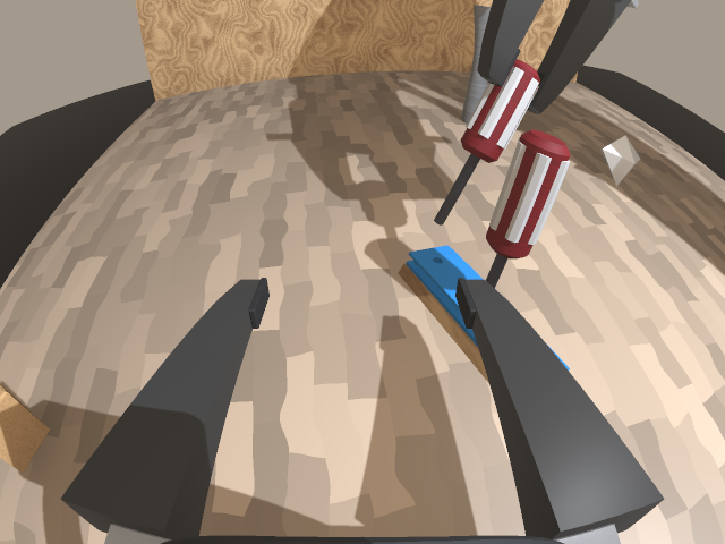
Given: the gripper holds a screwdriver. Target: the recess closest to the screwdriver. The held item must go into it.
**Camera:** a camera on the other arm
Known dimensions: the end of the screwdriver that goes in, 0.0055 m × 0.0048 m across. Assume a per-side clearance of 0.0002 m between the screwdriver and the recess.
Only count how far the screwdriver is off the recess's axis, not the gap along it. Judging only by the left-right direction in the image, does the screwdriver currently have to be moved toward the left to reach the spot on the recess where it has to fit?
No

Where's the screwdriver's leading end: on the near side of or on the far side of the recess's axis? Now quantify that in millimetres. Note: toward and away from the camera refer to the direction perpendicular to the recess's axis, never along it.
Far side, 3 mm

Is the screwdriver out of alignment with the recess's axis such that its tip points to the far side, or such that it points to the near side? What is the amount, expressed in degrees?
Near side, 14°

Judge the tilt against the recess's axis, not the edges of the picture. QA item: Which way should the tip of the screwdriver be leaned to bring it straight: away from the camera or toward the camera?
The tip should be leaned 14° away from the camera.

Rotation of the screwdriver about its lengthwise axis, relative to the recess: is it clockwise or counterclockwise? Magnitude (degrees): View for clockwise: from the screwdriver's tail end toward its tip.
Hard to tell from this view: somewhere between 34° clockwise and 14° counterclockwise. A closer look or another angle would help.
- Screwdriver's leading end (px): (438, 223)
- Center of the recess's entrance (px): (437, 260)
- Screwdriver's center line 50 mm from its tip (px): (485, 137)
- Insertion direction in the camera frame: [-0.15, 0.78, 0.61]
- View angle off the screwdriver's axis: 77°
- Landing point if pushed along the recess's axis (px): (428, 254)
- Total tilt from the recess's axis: 19°
